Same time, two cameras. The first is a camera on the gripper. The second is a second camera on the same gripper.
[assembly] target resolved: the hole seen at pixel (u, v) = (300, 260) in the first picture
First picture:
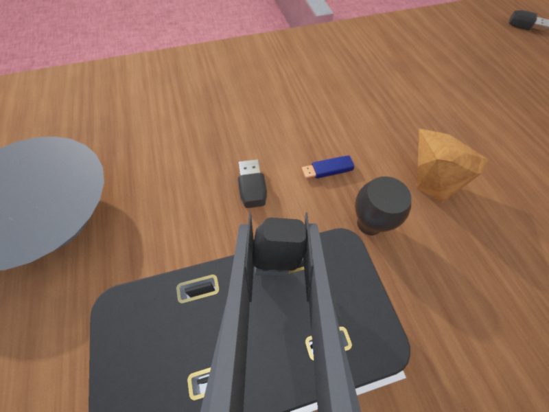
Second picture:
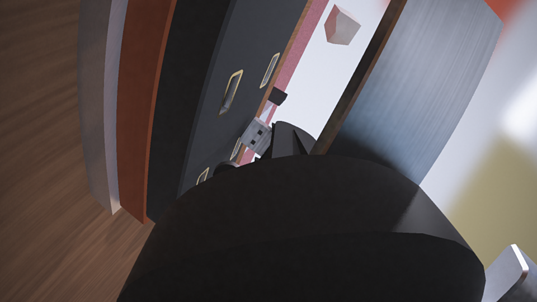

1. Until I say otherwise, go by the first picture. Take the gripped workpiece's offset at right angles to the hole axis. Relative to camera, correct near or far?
Far

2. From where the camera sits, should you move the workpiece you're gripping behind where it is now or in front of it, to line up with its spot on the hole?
Behind

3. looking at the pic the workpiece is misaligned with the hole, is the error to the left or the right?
to the left

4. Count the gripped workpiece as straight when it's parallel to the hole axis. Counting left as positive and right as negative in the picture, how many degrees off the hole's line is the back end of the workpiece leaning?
-6°

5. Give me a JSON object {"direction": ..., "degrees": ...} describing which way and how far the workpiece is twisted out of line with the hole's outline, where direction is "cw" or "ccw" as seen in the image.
{"direction": "cw", "degrees": 16}

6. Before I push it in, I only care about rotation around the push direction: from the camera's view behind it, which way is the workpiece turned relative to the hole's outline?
Clockwise

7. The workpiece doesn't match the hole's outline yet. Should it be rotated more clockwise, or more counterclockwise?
It should be rotated more counterclockwise.

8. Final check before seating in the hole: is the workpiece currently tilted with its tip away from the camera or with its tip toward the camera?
It is tilted with its tip 6° toward the camera.

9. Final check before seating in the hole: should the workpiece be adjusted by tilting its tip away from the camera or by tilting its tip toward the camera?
It should be adjusted by tilting its tip 6° away from the camera.
